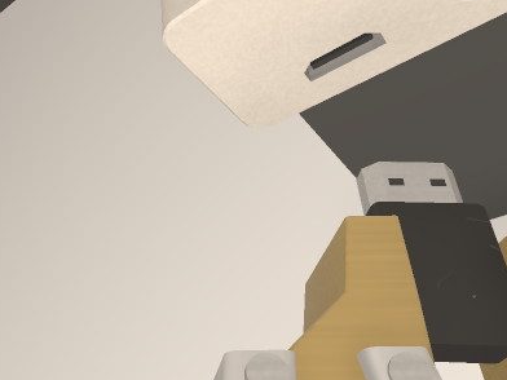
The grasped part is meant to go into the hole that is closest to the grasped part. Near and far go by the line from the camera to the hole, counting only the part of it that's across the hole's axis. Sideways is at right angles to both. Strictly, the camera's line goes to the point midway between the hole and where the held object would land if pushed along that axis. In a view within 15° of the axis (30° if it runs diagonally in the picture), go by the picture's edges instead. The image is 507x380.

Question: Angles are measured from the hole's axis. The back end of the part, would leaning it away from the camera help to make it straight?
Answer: Yes
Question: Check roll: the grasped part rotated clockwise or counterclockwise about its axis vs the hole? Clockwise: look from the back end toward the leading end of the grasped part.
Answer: Clockwise
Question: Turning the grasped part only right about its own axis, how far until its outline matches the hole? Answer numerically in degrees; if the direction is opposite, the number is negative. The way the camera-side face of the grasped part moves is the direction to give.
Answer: -40
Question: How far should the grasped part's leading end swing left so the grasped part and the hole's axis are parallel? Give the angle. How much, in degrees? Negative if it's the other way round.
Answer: 0
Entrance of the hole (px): (342, 55)
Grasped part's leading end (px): (405, 170)
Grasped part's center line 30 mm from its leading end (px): (455, 345)
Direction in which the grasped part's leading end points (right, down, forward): [0.05, -0.84, 0.54]
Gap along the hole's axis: 26.3 mm
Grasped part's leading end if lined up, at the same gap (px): (371, 172)
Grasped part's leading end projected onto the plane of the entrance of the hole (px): (371, 52)
